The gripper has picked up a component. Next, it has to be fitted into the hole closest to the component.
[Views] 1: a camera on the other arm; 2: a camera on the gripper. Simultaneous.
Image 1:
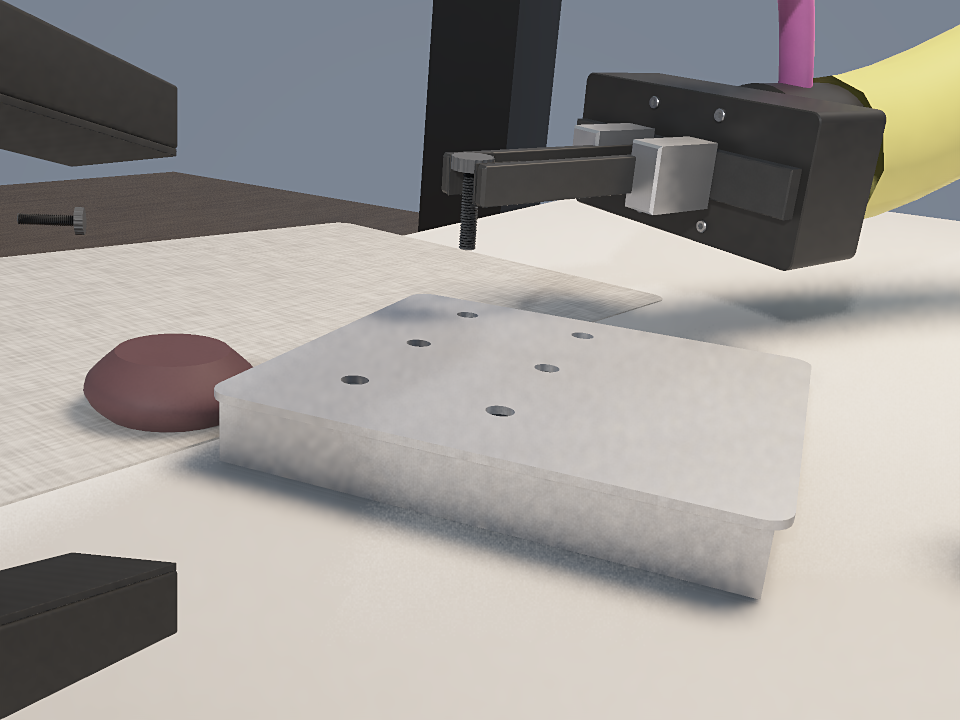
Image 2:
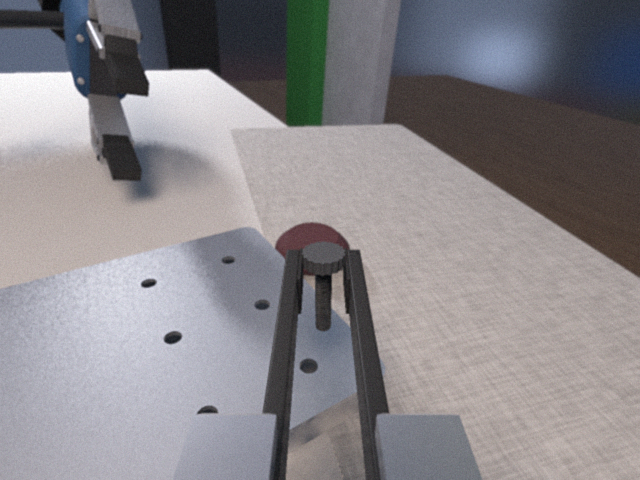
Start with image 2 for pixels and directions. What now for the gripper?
Swing the component's upper end 3.6° to the right and 3.5° toward the viewer, pivoting on its tip. Move the component 4.4 mm to the left. Then push it straight in.
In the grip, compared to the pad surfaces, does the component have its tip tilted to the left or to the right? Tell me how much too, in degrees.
0.0°
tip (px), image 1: (467, 248)
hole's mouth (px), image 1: (467, 314)
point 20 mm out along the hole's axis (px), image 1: (472, 258)
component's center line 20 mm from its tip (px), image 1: (470, 191)
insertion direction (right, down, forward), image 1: [-0.09, 0.95, 0.30]
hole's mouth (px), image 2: (308, 365)
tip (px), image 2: (323, 326)
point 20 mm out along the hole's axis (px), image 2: (311, 329)
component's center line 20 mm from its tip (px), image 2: (323, 281)
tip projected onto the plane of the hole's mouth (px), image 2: (319, 367)
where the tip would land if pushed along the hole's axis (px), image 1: (461, 311)
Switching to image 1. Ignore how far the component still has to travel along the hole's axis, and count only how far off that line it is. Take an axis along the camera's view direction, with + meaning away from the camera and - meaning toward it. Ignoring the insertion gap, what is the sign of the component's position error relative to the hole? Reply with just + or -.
+
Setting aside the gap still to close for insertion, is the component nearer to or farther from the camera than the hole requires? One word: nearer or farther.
farther
